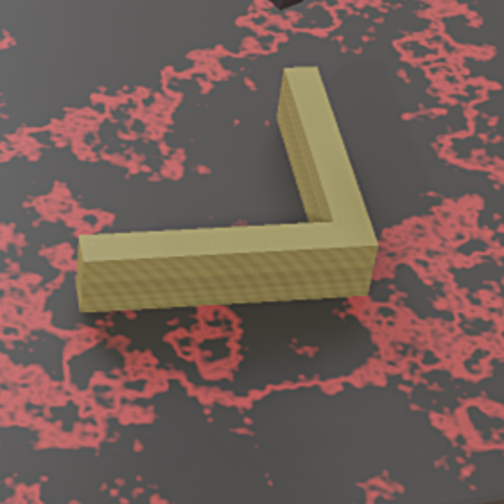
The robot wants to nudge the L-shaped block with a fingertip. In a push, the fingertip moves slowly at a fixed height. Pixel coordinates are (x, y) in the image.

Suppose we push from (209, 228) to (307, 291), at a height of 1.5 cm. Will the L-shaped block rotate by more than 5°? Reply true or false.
true

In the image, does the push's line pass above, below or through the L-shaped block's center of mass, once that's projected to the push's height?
Below it

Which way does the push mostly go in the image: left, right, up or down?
right
